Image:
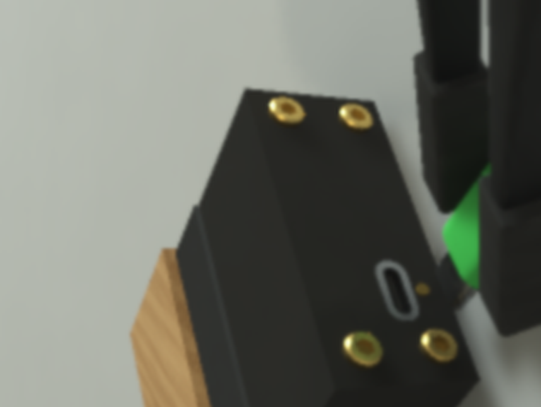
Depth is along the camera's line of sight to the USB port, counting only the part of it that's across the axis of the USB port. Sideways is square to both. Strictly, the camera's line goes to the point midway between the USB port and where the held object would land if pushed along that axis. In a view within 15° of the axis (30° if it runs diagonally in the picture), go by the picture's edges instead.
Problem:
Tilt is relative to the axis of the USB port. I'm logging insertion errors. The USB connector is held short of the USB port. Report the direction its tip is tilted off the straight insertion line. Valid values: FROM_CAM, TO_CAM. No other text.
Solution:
TO_CAM
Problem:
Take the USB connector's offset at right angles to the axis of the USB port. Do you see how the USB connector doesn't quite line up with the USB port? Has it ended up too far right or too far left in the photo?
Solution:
It's ended up too far right.
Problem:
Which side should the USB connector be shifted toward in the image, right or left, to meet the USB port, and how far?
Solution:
Left, 6.1 mm
